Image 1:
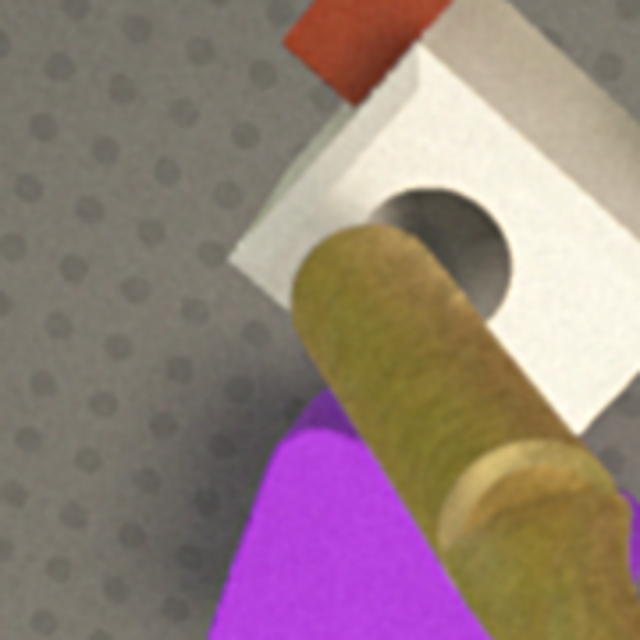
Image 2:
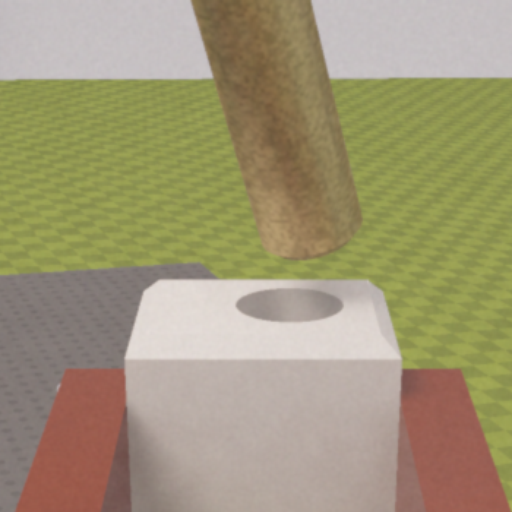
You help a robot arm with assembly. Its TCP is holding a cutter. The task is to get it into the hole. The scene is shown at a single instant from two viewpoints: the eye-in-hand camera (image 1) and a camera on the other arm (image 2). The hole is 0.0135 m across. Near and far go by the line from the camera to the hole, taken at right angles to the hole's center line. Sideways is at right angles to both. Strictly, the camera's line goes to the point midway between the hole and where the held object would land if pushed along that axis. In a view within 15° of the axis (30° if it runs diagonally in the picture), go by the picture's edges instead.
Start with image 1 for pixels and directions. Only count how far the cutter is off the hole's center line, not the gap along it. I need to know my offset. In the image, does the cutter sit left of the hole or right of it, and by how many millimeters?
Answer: Left of it, 4.0 mm

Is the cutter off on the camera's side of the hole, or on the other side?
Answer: the other side

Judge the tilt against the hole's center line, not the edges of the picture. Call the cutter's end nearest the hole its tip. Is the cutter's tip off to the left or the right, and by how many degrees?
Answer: The left, 17°

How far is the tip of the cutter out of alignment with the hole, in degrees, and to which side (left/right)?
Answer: 17 degrees, left

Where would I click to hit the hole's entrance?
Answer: (434, 263)

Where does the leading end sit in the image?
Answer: (364, 296)

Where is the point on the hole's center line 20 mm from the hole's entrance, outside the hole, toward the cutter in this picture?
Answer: (403, 333)

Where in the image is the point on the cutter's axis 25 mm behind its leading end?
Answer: (430, 388)

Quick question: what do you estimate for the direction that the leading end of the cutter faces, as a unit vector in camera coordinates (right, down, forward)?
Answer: [-0.35, -0.42, 0.84]

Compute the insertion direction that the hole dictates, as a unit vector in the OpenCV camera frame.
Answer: [-0.02, -0.43, 0.90]

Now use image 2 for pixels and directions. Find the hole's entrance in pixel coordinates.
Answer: (289, 304)

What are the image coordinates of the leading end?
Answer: (314, 238)

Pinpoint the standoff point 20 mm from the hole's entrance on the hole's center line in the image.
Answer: (290, 144)

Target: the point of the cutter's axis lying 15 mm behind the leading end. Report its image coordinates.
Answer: (285, 129)

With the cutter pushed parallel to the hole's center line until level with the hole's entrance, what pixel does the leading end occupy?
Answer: (313, 295)

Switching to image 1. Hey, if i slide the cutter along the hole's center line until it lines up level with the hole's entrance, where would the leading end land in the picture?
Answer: (377, 271)

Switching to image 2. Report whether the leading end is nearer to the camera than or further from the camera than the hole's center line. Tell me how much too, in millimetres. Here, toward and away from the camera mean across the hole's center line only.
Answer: further, 3.9 mm

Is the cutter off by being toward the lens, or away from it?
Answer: Away from the lens, 3.9 mm.

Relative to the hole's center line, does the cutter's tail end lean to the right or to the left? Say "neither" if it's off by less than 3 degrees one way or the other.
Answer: left
